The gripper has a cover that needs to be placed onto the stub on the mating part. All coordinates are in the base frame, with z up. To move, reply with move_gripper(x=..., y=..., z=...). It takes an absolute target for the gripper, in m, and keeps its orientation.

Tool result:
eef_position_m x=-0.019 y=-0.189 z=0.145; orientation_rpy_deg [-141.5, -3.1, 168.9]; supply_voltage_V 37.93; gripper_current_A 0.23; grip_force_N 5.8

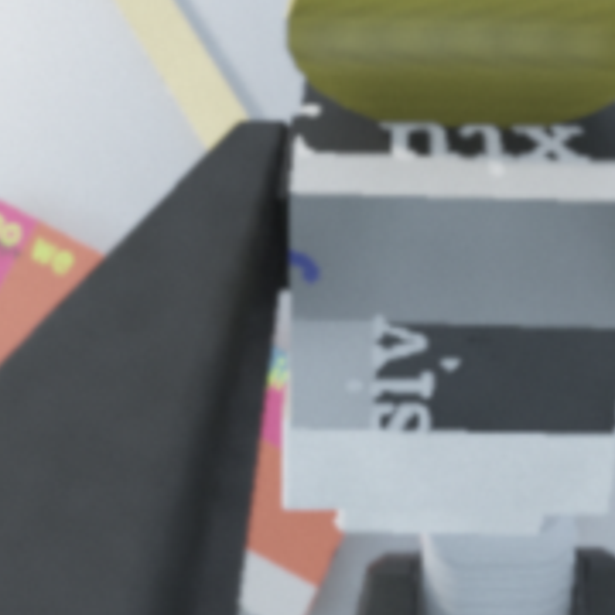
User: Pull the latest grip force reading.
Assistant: 5.8 N
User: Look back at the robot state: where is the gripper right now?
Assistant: x=-0.019 y=-0.189 z=0.145
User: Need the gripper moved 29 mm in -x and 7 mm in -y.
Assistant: move_gripper(x=-0.048, y=-0.196, z=0.145)
